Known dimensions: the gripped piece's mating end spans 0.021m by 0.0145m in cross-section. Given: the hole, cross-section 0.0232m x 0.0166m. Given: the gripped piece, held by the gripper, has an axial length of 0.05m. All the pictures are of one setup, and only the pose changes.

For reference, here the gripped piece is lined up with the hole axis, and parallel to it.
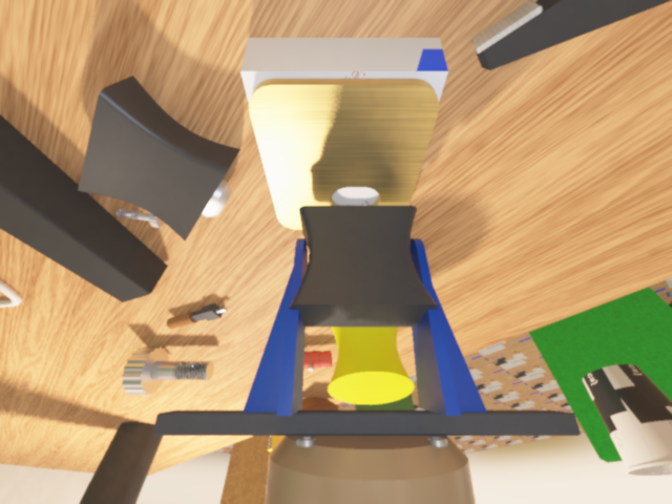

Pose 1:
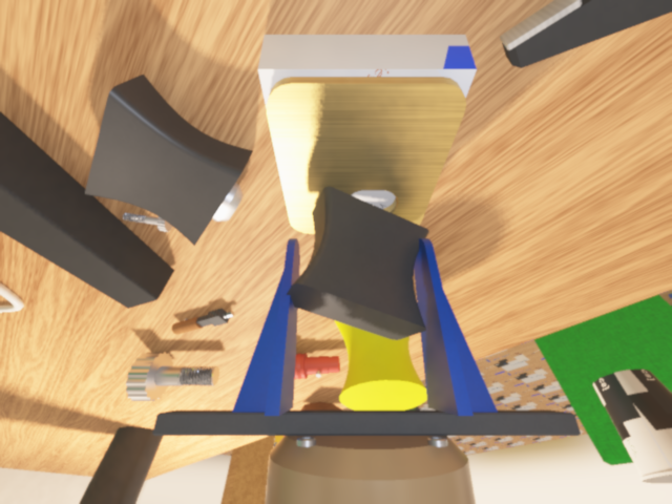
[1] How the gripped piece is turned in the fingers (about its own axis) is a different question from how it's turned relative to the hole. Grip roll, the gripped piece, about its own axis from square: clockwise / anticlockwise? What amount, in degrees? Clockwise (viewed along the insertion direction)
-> Clockwise, 21°
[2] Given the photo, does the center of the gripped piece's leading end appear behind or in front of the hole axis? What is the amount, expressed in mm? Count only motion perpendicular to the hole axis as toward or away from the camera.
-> Behind, 2.2 mm

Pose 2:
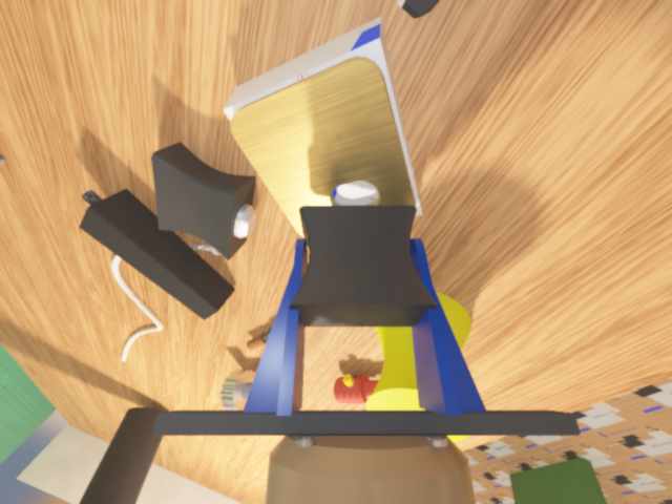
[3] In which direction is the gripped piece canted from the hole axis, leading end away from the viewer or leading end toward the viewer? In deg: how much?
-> Toward, 6°
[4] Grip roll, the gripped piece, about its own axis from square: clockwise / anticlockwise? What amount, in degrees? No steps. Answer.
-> 0°
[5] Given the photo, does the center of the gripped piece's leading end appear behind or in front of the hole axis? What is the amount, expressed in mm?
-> Behind, 2.1 mm

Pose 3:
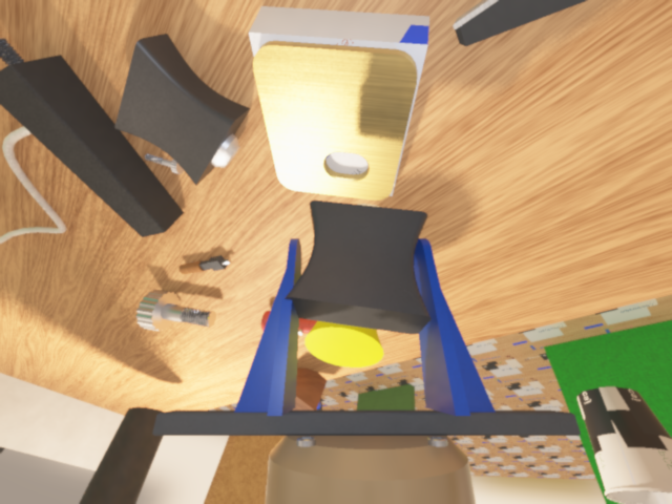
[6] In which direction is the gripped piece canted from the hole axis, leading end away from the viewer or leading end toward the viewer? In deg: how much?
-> Toward, 2°
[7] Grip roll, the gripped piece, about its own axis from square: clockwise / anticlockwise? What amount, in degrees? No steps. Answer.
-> Anticlockwise, 1°
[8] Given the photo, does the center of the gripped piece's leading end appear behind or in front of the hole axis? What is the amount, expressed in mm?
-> In front, 1.3 mm

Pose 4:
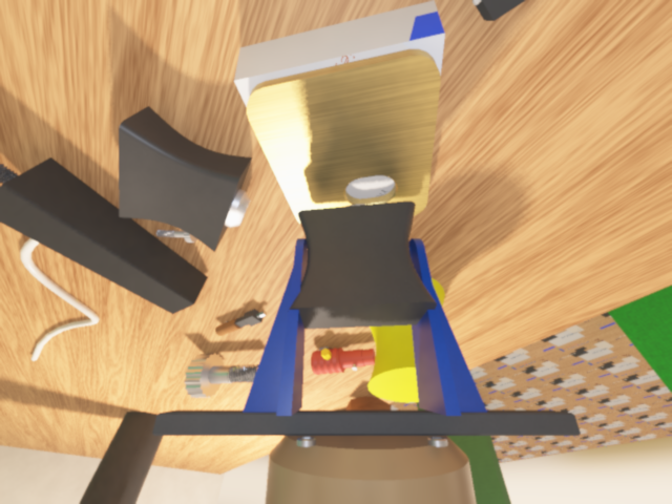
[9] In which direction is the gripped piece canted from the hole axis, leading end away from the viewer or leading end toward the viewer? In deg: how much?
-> 0°
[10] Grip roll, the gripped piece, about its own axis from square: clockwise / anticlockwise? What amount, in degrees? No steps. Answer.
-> Anticlockwise, 7°
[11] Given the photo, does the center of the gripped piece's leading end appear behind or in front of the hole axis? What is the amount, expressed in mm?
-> Behind, 4.8 mm

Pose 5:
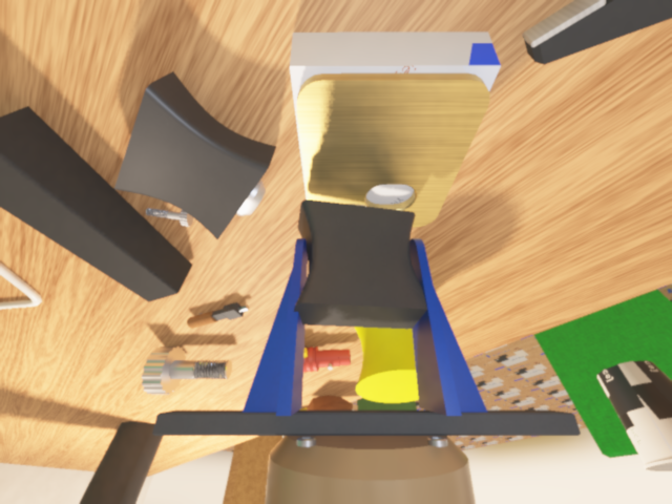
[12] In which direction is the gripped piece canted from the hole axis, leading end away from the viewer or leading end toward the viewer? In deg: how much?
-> Toward, 1°
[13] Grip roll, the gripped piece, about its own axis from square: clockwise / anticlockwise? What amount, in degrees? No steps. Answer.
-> Clockwise, 11°

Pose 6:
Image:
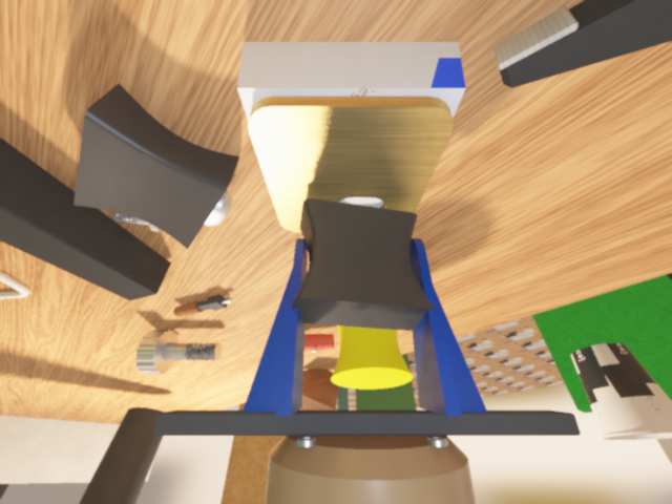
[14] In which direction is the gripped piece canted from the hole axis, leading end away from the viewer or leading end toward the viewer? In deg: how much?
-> Away, 9°
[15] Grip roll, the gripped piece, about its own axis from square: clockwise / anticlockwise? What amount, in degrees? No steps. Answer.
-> Clockwise, 11°
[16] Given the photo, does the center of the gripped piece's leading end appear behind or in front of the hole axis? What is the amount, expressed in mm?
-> Behind, 0.6 mm

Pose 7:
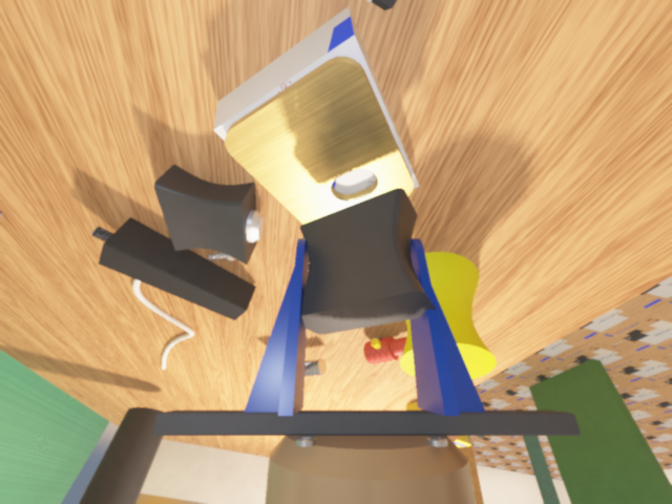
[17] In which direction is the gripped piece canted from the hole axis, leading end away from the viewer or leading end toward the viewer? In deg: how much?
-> 0°
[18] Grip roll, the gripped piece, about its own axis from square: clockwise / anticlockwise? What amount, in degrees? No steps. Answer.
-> Anticlockwise, 30°
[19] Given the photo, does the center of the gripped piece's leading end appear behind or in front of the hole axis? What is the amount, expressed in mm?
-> In front, 0.2 mm
